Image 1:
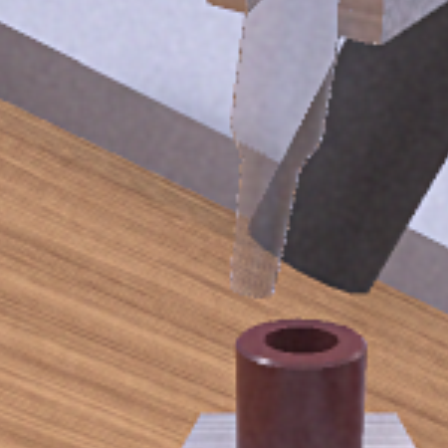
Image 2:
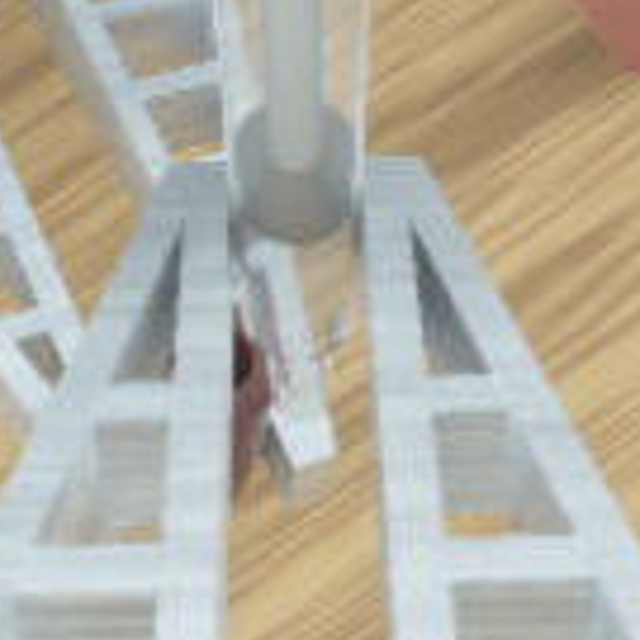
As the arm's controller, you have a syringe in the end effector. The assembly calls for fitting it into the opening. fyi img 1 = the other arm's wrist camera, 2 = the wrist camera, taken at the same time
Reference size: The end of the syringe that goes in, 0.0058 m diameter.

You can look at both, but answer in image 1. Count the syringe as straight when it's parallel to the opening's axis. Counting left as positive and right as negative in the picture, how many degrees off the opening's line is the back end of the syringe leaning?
-8°
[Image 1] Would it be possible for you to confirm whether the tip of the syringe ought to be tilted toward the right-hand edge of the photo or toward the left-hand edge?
It ought to be tilted toward the right-hand edge.
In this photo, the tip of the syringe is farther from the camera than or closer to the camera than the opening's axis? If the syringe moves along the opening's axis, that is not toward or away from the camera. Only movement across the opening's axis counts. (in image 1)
farther
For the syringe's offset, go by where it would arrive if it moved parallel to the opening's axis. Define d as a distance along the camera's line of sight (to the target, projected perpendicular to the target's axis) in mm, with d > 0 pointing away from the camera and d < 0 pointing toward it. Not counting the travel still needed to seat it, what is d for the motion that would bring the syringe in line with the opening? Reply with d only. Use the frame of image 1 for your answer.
-7.0
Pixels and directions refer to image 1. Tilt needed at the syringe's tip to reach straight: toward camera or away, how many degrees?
Toward, 4°
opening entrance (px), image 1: [301, 339]
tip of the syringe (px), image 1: [251, 288]
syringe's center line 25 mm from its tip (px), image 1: [290, 40]
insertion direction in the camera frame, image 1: [-0.02, 0.91, 0.42]
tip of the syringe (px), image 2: [300, 395]
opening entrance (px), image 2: [210, 358]
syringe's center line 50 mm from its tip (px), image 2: [292, 53]
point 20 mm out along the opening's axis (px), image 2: [238, 247]
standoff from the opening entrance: 2.9 mm
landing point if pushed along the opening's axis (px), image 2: [295, 409]
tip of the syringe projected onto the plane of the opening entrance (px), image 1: [251, 315]
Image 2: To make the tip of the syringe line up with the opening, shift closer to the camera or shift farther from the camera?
farther
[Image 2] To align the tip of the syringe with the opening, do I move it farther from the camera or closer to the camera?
farther
